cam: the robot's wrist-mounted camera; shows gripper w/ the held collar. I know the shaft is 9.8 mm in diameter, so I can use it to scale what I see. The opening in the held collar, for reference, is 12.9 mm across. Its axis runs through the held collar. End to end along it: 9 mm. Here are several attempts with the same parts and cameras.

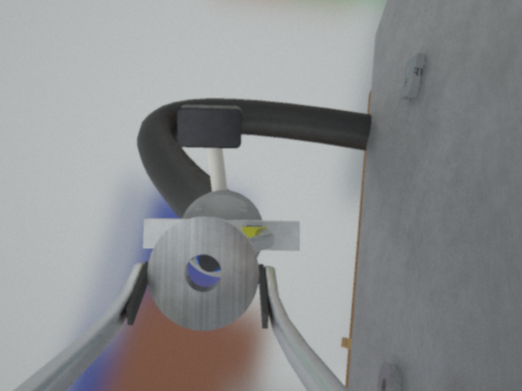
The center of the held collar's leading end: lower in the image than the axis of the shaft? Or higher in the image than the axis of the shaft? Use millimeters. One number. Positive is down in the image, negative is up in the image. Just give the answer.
0

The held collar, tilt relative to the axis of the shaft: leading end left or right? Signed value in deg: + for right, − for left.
0
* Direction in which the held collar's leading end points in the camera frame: [0.02, 0.09, 1.00]

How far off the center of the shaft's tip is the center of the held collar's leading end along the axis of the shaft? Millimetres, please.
Unclear when looking along the axis: roughly 9 to 28 mm. A look from the side would settle it.

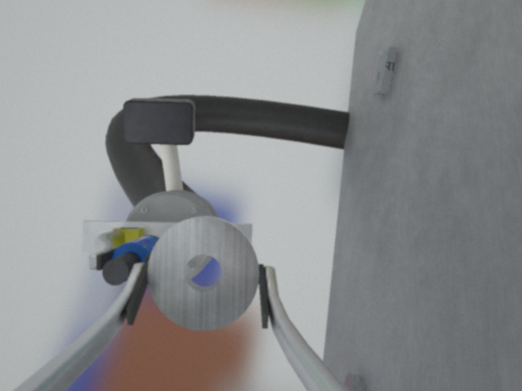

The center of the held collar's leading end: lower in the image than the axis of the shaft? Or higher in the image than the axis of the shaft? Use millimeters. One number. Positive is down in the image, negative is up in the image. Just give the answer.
-1

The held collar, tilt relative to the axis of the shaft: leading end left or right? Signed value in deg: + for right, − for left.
1
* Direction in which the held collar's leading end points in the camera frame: [0.02, 0.09, 1.00]
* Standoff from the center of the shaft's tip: 1 mm

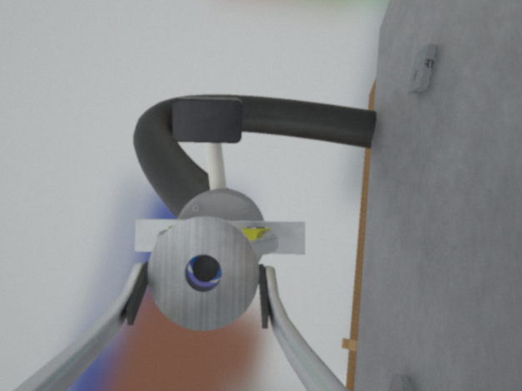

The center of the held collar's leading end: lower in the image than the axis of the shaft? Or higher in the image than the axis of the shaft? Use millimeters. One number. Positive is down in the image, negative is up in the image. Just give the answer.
0

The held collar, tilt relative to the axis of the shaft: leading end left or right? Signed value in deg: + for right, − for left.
0
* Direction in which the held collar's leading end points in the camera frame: [0.02, 0.09, 1.00]

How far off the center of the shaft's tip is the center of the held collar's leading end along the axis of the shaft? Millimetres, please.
Unclear when looking along the axis: roughly 0 to 2 mm. A look from the side would settle it.

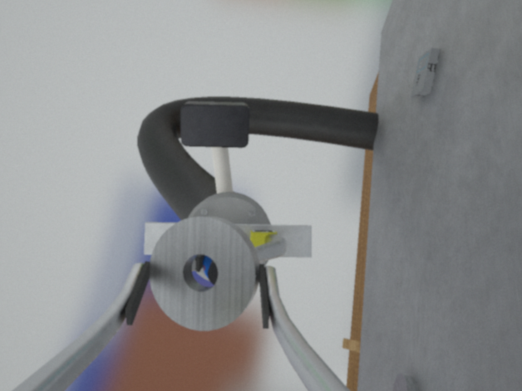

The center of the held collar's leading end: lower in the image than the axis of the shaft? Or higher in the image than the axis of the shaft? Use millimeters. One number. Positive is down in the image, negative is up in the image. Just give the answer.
-3

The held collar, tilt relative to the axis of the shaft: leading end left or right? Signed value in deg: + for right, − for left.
14
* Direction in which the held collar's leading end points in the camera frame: [0.26, 0.09, 0.96]

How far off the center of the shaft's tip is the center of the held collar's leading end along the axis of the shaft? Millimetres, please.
Unclear when looking along the axis: roughly 0 to 8 mm. A look from the side would settle it.

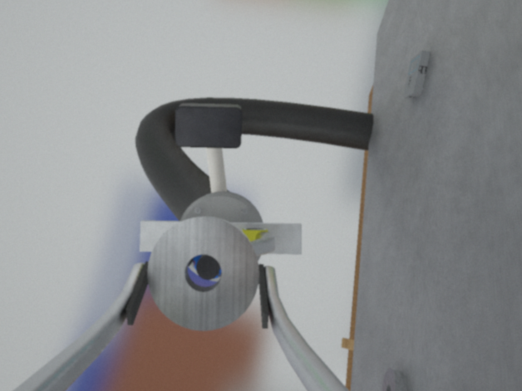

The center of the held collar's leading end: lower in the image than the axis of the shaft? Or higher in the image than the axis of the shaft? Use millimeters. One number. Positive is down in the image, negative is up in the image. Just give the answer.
-2

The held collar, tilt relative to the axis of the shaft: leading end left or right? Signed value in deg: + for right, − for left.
0
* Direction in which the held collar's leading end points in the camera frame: [0.02, 0.09, 1.00]

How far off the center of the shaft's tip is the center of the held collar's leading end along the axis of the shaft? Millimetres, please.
Unclear when looking along the axis: roughly 0 to 17 mm. A look from the side would settle it.
